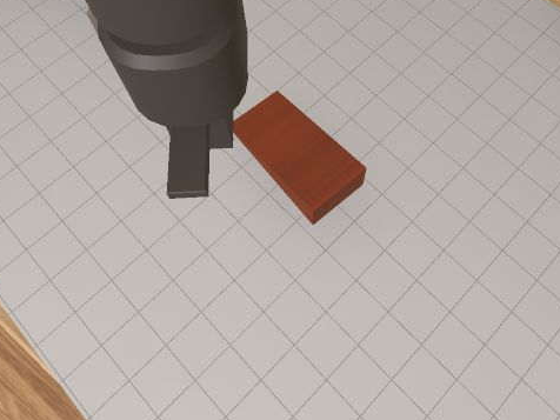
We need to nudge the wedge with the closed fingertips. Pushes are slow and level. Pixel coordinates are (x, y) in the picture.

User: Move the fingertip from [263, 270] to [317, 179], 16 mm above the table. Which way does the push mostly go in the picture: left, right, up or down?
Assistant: up

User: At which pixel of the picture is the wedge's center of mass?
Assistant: [305, 162]

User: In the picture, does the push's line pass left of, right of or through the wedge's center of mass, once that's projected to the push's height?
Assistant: Right of it

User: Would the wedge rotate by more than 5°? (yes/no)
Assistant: yes
